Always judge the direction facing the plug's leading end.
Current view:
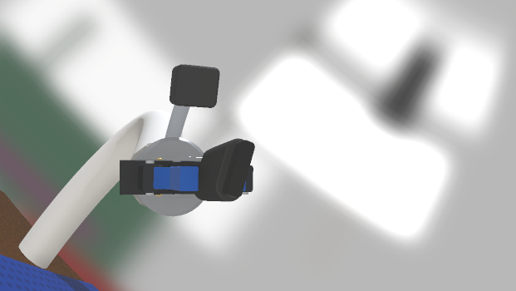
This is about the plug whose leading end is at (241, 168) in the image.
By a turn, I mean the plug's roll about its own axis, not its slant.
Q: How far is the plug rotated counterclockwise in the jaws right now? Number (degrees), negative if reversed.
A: -17
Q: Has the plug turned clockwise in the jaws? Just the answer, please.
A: yes
